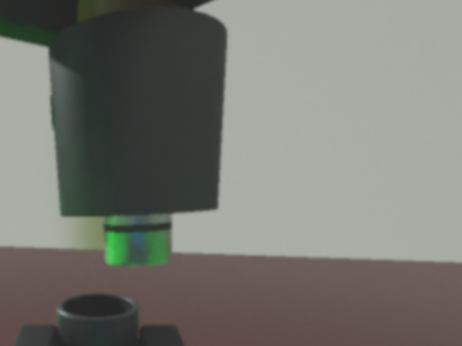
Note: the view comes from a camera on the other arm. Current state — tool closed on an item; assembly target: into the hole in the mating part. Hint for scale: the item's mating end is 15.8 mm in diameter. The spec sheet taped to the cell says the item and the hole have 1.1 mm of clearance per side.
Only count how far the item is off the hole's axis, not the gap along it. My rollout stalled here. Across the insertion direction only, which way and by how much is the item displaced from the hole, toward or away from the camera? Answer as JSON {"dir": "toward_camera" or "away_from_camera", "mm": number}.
{"dir": "toward_camera", "mm": 2.5}
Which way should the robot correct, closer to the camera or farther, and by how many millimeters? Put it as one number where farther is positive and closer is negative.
+2.5 mm
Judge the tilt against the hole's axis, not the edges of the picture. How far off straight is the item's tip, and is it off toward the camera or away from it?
3°, toward the camera
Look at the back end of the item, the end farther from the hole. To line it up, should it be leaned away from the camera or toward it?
Toward it
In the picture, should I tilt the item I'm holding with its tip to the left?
Yes
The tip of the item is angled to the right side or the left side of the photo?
It is angled to the right side.
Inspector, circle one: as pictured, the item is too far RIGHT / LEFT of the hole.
Right
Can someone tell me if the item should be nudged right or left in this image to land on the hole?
It should be nudged left.
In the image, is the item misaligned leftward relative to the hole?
No
